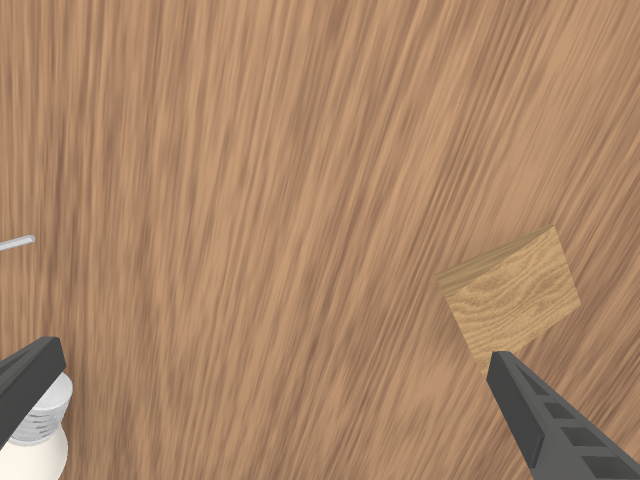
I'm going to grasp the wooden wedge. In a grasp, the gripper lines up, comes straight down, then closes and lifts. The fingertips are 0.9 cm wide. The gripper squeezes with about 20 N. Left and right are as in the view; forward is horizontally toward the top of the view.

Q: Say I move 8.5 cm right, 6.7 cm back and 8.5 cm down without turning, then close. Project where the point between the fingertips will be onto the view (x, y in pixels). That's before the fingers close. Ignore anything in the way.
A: (475, 359)

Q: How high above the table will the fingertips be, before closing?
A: 1.1 cm

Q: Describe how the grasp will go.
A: A finger catches its edge, and pushes it aside.

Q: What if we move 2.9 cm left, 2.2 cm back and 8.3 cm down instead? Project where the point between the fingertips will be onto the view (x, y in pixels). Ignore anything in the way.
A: (231, 278)

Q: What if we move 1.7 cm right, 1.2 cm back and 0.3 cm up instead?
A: (346, 407)

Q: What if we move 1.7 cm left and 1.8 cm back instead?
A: (216, 414)

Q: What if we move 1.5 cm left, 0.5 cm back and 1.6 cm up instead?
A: (199, 424)

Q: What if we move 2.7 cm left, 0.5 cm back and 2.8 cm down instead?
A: (200, 314)

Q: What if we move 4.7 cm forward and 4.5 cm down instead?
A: (285, 133)

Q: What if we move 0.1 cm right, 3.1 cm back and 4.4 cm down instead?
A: (295, 348)

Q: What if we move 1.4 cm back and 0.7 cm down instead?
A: (281, 383)
